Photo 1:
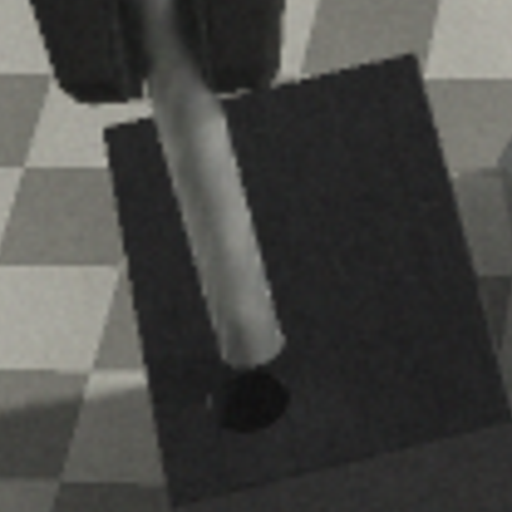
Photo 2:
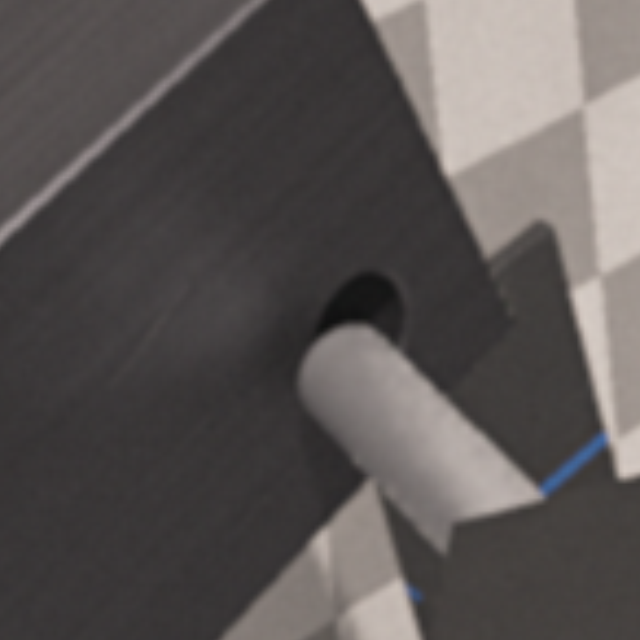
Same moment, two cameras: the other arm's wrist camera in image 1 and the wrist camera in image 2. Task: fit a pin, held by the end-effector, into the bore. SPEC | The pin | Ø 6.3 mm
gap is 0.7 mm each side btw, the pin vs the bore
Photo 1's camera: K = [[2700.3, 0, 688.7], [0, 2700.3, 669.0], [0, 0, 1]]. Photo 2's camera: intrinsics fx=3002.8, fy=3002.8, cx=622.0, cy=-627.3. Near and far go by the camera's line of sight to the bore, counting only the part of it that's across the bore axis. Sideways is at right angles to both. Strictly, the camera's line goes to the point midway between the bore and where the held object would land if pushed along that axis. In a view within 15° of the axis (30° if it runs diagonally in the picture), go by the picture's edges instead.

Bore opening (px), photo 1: (248, 400)
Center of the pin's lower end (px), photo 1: (252, 351)
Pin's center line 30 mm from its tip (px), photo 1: (182, 90)
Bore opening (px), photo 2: (362, 332)
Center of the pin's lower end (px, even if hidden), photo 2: (341, 369)
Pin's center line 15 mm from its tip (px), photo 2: (452, 484)
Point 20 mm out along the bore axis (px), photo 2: (575, 435)
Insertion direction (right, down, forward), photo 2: [-0.70, -0.09, 0.71]
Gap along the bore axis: 2.7 mm
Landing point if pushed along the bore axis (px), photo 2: (313, 356)
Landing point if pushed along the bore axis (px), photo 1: (258, 369)
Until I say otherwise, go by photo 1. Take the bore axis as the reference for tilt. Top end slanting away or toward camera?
away
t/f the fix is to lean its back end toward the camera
true
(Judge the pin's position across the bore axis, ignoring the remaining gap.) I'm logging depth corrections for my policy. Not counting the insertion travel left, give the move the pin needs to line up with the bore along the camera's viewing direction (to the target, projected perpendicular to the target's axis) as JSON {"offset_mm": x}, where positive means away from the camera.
{"offset_mm": -3.6}
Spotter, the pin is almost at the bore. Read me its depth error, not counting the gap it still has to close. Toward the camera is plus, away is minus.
-3.6 mm
